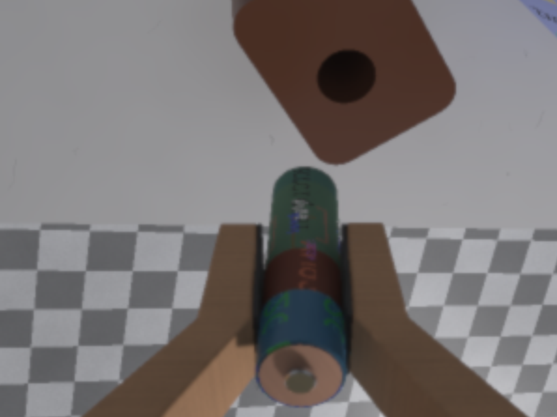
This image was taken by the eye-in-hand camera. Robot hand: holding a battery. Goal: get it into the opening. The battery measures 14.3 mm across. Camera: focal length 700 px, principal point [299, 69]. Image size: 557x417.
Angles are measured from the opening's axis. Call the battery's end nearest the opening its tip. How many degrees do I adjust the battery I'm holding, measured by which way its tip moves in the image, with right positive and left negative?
-7°
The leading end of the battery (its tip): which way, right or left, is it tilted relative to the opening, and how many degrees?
Right, 7°
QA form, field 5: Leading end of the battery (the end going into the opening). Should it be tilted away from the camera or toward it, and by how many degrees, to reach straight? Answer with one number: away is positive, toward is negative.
-3°
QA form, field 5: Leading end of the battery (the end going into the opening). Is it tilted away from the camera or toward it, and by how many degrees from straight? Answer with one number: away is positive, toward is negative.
3°
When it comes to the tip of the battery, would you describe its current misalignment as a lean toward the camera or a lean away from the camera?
Away
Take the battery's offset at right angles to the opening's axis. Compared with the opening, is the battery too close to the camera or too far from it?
Too far
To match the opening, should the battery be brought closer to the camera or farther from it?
Closer
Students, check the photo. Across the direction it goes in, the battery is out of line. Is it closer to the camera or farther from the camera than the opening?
Farther
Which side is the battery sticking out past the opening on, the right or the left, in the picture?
left
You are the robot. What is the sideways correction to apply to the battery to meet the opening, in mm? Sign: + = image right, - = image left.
+16.7 mm
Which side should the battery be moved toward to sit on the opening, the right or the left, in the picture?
right
